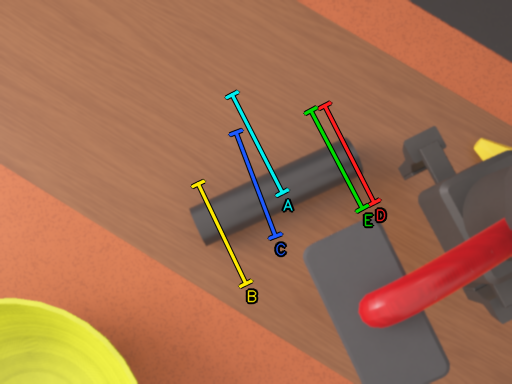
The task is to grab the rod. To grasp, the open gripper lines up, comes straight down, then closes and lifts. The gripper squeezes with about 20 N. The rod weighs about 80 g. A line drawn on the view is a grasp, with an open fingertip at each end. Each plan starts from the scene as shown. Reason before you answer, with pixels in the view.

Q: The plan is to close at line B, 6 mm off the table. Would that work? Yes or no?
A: Open fingertips: [198, 183] and [245, 283]
Way in: clear.
The fingers overlap it by 25 mm from their tips.
Width at the pads: 31 mm
Once gripped, the pads press on it head-on.
Weight: about 80 g
Center of mass: [276, 191], 49 mm horizontally from the middle of where it's gripped
The pads can hold that.
Answer: Yes

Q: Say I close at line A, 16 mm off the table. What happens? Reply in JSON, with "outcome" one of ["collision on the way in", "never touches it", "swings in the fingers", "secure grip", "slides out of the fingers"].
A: Open fingertips: [232, 94] and [282, 192]
Way in: a finger hits the rod at [293, 185].
Answer: {"outcome": "collision on the way in"}
